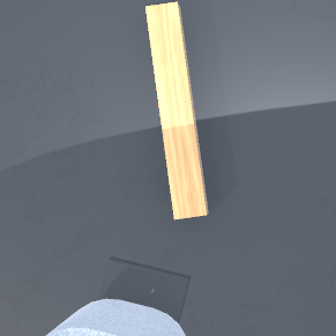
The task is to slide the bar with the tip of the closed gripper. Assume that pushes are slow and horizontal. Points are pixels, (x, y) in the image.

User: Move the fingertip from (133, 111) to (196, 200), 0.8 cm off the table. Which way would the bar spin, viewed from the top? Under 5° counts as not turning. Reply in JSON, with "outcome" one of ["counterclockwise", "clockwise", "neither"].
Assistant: {"outcome": "counterclockwise"}
